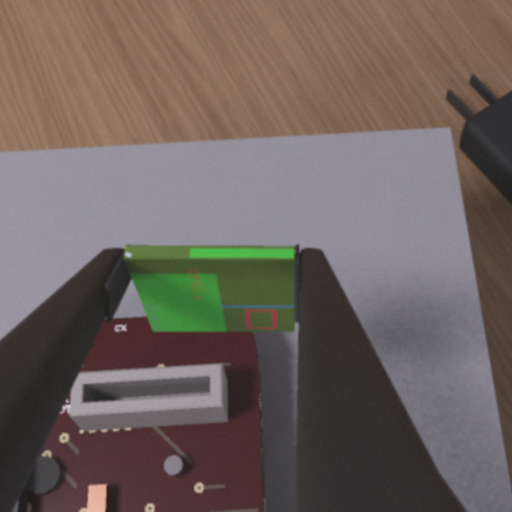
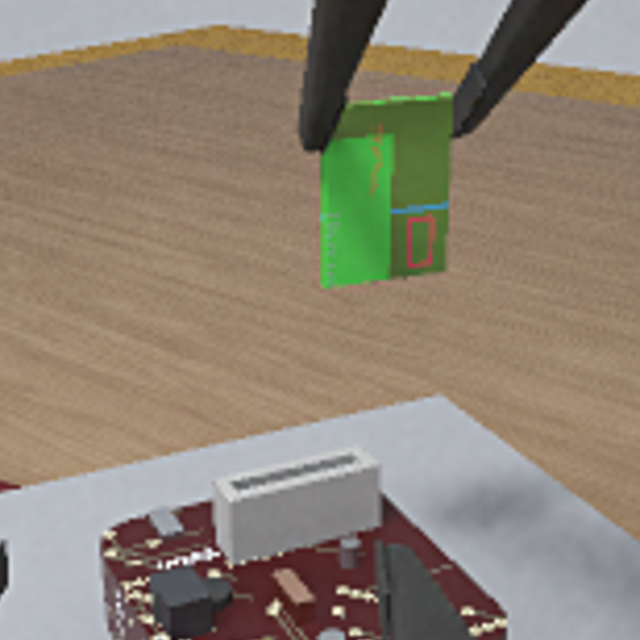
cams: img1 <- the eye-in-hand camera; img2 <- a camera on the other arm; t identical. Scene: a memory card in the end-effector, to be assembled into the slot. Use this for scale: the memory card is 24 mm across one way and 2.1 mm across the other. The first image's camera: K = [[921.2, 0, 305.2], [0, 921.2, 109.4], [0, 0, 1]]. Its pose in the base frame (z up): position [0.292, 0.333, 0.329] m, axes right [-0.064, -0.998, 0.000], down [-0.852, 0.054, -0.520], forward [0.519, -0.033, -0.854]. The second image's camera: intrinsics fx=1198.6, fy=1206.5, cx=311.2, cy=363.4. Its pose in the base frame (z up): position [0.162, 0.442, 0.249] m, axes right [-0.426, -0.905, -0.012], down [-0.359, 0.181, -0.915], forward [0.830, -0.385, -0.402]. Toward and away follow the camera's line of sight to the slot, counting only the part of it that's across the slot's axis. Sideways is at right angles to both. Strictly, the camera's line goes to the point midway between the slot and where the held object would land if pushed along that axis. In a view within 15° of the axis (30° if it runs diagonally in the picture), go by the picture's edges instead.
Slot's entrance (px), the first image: (146, 388)
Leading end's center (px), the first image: (224, 325)
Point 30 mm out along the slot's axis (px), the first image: (121, 343)
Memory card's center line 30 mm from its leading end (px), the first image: (210, 257)
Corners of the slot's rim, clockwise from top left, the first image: (83, 383), (210, 375), (210, 393), (82, 402)
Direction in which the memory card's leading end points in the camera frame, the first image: [-0.01, 0.53, 0.85]
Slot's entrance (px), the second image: (297, 470)
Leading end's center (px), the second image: (384, 278)
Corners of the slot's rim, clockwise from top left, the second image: (230, 481), (353, 452), (362, 460), (237, 490)
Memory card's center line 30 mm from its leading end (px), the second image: (387, 111)
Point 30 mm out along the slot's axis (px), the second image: (294, 320)
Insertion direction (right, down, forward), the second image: [0.01, 0.92, 0.40]
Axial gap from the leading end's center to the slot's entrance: 35 mm
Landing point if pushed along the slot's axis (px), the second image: (382, 449)
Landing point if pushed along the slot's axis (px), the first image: (237, 380)
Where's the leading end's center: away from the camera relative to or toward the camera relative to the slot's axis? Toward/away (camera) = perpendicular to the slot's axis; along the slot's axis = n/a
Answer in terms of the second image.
Away
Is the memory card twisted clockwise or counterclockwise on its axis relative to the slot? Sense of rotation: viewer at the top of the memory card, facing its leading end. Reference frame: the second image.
Clockwise
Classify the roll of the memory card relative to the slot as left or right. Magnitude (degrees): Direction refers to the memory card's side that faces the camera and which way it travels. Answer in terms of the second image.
Left, 4°
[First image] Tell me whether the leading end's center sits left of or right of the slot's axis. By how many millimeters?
Right, 17 mm
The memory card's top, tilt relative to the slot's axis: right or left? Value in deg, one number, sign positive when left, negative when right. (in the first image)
-1
